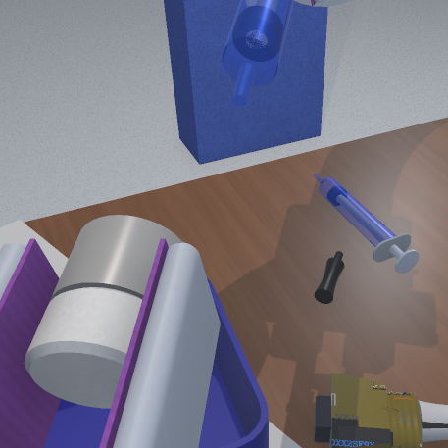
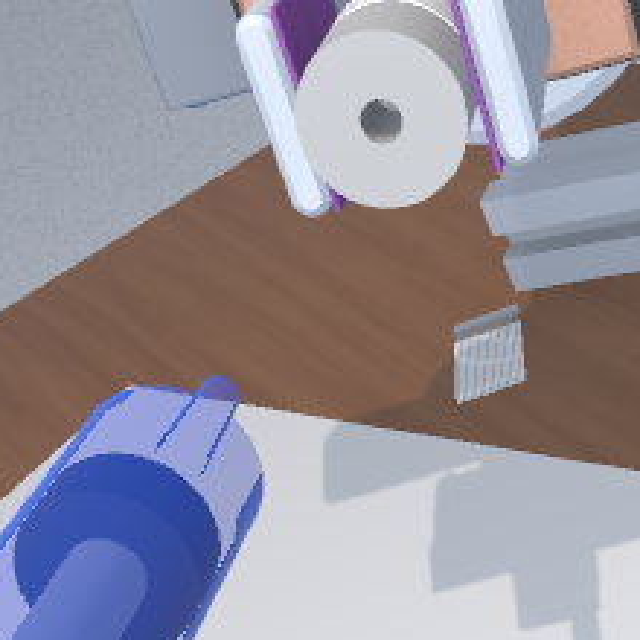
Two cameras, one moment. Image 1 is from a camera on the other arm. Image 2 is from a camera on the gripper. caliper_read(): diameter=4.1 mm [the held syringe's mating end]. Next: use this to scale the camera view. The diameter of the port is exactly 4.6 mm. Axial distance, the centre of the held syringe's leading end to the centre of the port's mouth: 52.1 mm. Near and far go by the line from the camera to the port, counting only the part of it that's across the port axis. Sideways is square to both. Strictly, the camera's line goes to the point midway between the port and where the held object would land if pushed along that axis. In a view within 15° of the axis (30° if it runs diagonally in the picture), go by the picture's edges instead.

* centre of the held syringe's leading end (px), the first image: (239, 100)
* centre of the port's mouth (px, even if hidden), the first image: (135, 253)
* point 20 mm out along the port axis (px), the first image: (163, 173)
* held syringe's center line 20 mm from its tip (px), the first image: (253, 52)
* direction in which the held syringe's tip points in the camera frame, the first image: [-0.07, 0.77, -0.63]
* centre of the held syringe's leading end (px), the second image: (220, 394)
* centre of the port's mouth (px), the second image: (381, 121)
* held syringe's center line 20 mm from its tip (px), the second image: (154, 500)
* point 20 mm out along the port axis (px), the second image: (355, 180)
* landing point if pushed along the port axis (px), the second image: (317, 195)
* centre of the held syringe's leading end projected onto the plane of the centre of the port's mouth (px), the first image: (196, 275)
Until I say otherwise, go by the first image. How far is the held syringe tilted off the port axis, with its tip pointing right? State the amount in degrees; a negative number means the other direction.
-1.1
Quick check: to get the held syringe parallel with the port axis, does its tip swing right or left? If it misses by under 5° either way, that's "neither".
neither
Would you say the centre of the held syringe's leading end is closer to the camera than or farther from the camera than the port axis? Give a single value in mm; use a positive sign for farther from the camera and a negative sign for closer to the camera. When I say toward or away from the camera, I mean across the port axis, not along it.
1.7
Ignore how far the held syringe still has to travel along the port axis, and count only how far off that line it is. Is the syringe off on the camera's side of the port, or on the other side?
the other side
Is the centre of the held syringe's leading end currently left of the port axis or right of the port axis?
right
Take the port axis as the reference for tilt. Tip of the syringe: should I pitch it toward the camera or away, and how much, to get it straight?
Toward, 2.6°
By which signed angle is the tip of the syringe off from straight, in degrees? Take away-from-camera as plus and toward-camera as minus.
+2.6°
